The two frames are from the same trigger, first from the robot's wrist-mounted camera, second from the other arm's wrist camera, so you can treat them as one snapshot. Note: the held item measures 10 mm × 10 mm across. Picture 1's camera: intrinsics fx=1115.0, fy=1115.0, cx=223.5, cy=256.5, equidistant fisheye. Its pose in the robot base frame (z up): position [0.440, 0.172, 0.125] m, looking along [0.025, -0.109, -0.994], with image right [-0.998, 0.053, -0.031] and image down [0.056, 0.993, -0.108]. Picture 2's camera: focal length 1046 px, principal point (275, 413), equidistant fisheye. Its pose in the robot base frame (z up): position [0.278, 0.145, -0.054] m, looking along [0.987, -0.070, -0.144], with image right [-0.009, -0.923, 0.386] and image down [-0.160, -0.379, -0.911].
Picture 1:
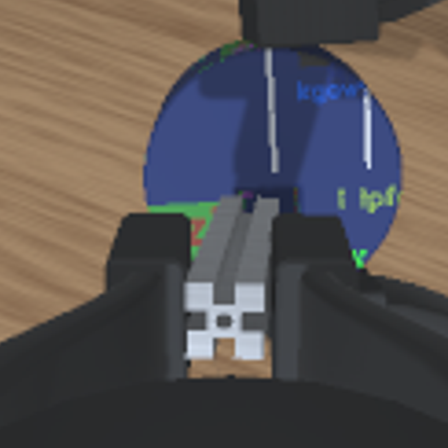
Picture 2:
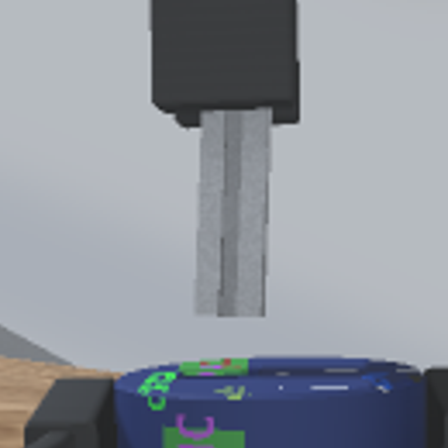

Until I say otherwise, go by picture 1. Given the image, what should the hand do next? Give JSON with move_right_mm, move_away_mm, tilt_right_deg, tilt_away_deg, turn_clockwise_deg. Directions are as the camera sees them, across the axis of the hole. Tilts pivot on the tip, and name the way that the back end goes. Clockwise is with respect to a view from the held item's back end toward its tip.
{"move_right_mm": 3.6, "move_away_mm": 1.8, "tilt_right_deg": 4, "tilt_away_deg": 4, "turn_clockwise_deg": -3}

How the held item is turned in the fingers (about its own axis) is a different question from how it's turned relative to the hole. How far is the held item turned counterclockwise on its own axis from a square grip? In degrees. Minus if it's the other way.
0
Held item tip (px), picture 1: (249, 225)
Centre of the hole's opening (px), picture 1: (269, 220)
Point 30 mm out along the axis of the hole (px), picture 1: (276, 273)
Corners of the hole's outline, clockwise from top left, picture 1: (237, 192), (298, 189), (301, 247), (241, 250)
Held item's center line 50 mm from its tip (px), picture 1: (226, 312)
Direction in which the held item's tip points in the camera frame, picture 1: [0.08, -0.25, 0.96]
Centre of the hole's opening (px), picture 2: (220, 373)
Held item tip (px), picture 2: (230, 316)
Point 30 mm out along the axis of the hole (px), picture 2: (214, 175)
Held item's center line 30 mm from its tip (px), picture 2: (237, 125)
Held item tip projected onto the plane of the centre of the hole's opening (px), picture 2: (232, 370)
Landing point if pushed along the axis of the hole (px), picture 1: (249, 212)

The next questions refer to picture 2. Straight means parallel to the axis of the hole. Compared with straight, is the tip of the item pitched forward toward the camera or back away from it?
The tip is pitched forward toward the camera.

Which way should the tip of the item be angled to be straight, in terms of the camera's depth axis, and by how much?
Away from the camera, 4°
